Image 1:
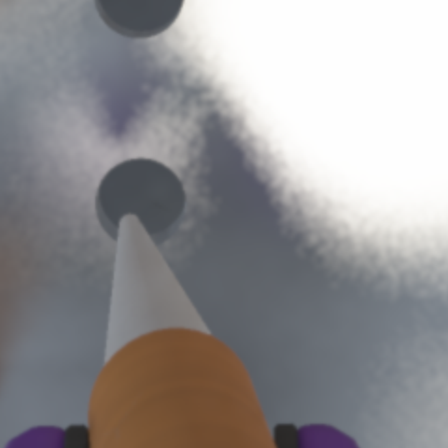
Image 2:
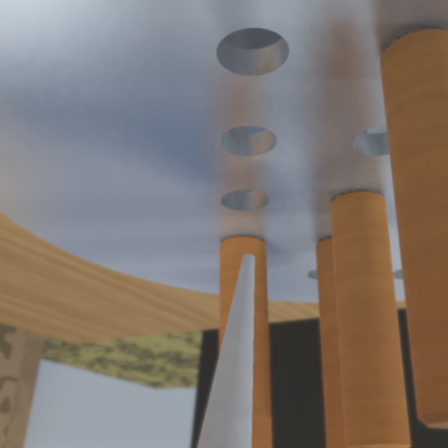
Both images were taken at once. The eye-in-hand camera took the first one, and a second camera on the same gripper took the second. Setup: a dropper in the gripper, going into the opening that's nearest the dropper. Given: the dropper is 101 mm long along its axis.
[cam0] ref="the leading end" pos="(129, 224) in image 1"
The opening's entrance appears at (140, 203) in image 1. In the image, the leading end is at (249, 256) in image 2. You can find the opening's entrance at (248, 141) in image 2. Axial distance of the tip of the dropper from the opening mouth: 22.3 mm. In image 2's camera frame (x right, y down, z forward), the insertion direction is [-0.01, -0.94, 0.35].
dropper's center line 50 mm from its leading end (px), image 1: (177, 437)
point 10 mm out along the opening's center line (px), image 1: (136, 228)
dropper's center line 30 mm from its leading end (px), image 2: (228, 416)
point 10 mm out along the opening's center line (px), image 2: (248, 187)
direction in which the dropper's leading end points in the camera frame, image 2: [0.13, -0.93, 0.35]
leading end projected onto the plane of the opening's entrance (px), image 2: (247, 153)
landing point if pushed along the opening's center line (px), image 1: (140, 168)
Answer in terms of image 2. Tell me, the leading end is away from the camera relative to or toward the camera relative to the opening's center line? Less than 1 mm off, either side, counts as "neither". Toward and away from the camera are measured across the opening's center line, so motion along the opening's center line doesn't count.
away
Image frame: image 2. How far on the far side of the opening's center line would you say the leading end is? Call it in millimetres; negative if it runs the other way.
4
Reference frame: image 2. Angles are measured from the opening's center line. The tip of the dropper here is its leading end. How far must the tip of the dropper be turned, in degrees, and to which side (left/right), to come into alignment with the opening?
7.7 degrees, left
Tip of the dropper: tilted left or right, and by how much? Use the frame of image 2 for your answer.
Right by 7.7°
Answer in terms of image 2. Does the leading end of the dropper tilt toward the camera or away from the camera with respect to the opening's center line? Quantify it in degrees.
away, 0.7°
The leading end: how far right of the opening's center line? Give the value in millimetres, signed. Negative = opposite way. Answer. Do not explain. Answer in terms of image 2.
0
